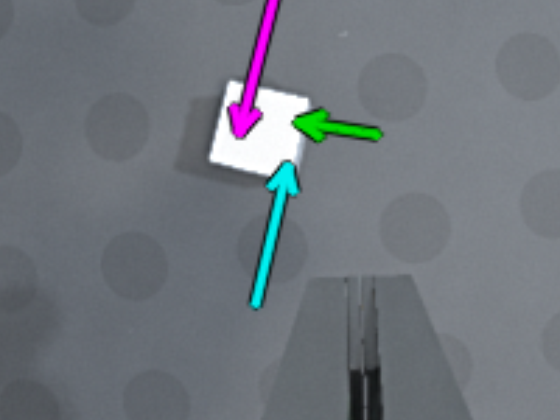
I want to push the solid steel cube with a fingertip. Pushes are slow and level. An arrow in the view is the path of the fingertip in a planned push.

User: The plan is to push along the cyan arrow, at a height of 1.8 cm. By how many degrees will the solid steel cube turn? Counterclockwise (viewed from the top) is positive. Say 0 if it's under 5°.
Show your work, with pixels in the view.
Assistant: The push goes from (255, 304) to (287, 166).
In the view, it goes mostly up.
The center of mass is at (263, 134).
The push's line passes right of the center of mass.
Pushing up, right of the center of mass, turns it counterclockwise.
Answer: 19
